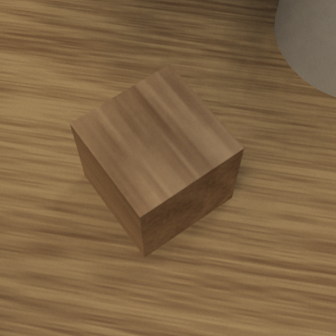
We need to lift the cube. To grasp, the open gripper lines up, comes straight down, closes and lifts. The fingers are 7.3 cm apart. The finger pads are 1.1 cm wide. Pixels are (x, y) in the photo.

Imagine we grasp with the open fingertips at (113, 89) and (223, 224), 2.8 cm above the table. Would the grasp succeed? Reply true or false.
true
